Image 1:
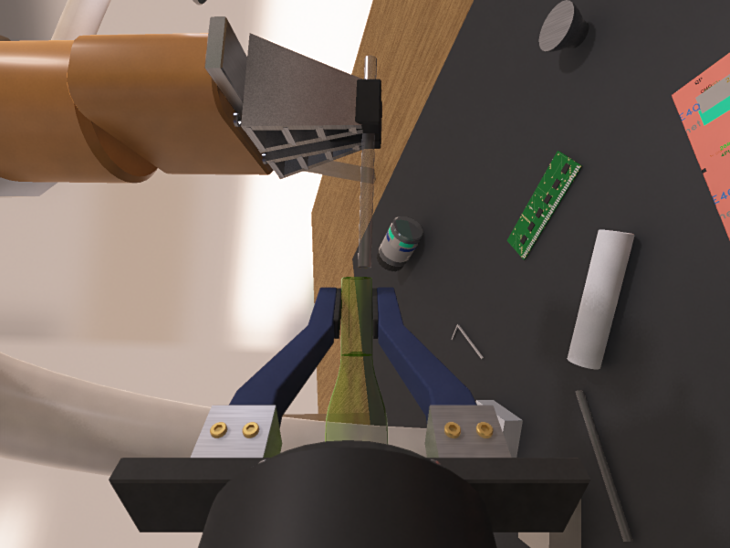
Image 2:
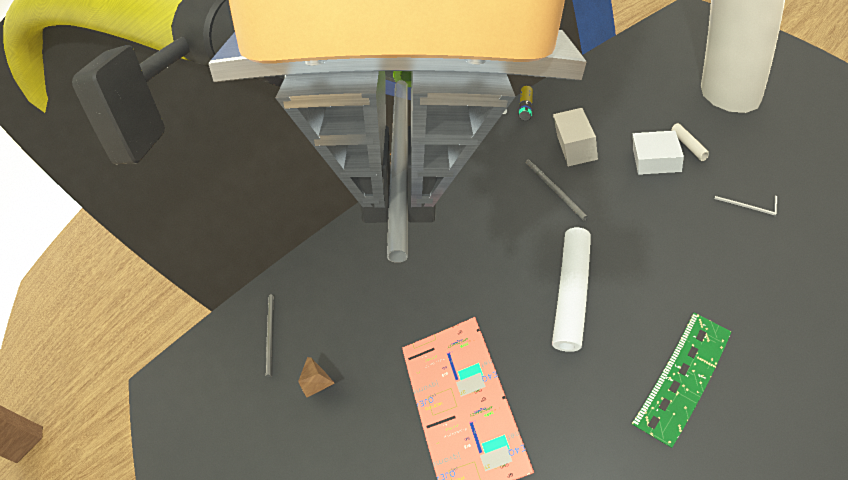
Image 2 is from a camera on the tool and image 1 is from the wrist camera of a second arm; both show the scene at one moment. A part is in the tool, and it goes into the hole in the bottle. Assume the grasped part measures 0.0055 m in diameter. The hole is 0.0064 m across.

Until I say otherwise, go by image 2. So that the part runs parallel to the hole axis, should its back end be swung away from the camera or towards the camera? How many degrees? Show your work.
Tip at (401, 86)
50 mm back along its center line: (399, 157)
If it were straight, that would be at (393, 153)
The difference has a component of 2.7 px away from the camera
At about 2.37 px/mm, that's 2.7 / 2.37 = 1.1 mm
Its back end leans asin(1.1 / 50) = 1° that way, so its tip points towards the camera
Answer: Towards, 1°
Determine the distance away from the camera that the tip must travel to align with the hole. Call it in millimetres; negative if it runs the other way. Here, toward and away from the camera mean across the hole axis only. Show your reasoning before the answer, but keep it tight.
Image 2: tip at (401, 86), hole at (407, 75)
Image 1: tip at (364, 267), hole at (356, 277)
Let g be the gap along the axis, d the offset away from image 2's camera, and s the offset to the right in image 2
s ≈ -2.2 mm
In image 2 it looks 5.0 mm out along the axis: 0.43 g + 0.9 d + 0.01 s = 5.0
In image 1 it looks 4.4 mm out along the axis: 1.0 g + 0.02 d - 0.1 s = 4.4
Solving: g = 4.1 mm, d = 3.6 mm
Answer: -3.6
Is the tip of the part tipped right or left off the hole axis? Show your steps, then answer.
Tip at (401, 86)
50 mm back along its center line: (399, 157)
If it were straight, that would be at (393, 153)
The difference has a component of 6.2 px right
At about 2.98 px/mm, that's 6.2 / 2.98 = 2.1 mm
Its back end leans asin(2.1 / 50) = 2° that way, so its tip points left
Answer: Left
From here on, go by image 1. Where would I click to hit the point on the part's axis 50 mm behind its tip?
(368, 150)
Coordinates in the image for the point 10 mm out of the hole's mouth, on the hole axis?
(357, 253)
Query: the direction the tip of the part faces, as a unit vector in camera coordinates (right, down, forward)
[-0.03, 0.99, -0.15]
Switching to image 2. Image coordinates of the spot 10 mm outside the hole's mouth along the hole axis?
(406, 85)
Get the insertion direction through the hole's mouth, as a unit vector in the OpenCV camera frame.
[0.01, -0.75, 0.67]
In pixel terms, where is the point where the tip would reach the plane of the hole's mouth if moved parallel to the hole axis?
(401, 81)
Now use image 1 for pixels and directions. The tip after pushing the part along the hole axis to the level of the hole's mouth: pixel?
(364, 277)
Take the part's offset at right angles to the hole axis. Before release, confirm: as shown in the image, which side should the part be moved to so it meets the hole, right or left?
Left
